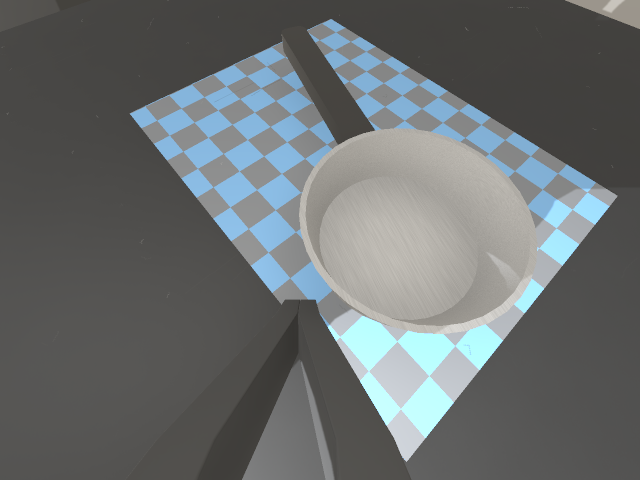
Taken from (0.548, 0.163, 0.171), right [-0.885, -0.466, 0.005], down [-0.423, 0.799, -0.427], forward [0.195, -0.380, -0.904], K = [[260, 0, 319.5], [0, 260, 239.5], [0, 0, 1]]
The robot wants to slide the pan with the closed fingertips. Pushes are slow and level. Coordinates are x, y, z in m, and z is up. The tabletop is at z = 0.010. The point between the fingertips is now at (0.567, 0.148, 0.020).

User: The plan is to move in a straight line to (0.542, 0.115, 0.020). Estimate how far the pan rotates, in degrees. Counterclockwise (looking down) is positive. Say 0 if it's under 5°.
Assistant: 12
